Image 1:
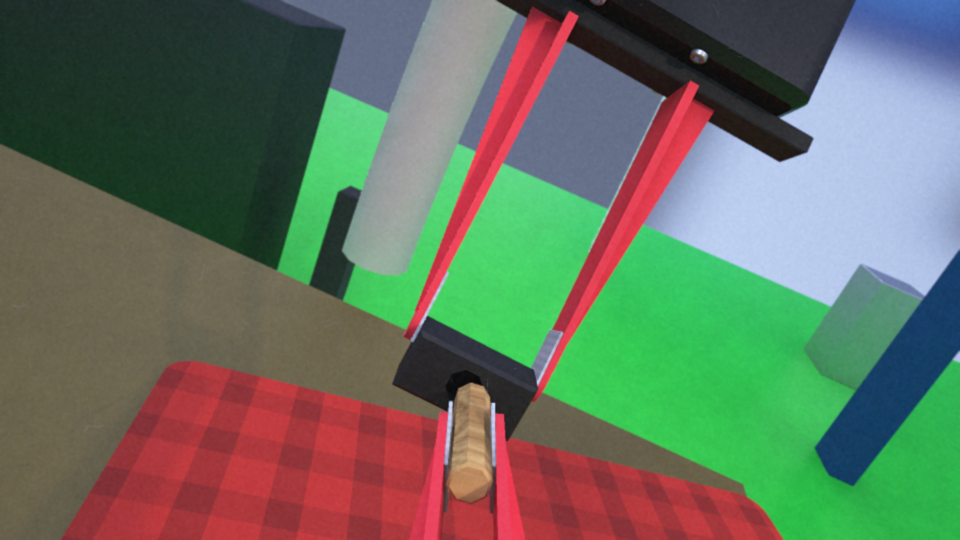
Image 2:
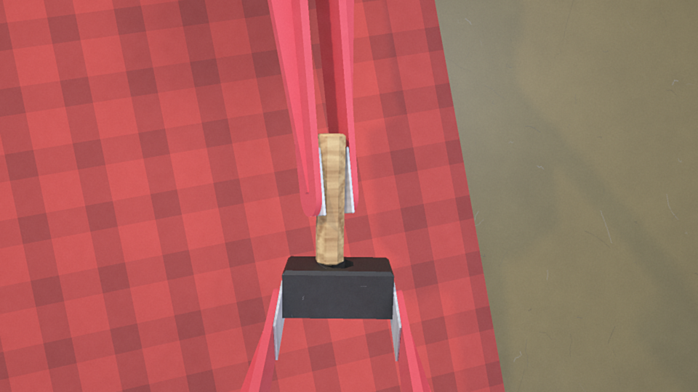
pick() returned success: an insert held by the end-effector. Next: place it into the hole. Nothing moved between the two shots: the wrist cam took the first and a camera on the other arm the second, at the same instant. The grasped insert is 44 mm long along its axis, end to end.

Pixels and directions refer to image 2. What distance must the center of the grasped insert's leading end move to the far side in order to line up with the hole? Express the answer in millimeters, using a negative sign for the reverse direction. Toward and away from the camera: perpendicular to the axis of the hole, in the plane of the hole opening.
-1.7
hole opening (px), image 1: (464, 388)
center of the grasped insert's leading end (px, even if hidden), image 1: (472, 398)
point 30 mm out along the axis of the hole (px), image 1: (460, 439)
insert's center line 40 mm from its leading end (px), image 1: (469, 475)
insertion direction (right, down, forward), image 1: [0.00, -0.21, 0.98]
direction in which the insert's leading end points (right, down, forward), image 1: [0.00, -0.21, 0.98]
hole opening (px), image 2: (339, 263)
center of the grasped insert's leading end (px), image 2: (329, 261)
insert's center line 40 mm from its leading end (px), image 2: (331, 145)
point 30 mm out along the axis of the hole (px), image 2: (340, 176)
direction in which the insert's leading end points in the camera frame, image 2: [-0.02, 0.98, 0.18]
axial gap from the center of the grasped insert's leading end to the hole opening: 0.1 mm
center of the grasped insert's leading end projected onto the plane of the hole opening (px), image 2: (329, 261)
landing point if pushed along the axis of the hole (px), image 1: (472, 398)
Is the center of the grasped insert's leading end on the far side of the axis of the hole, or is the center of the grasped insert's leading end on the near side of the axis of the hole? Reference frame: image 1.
far side
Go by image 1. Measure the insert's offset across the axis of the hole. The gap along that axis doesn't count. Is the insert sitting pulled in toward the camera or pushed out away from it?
Pushed out away from the camera, 2.9 mm.
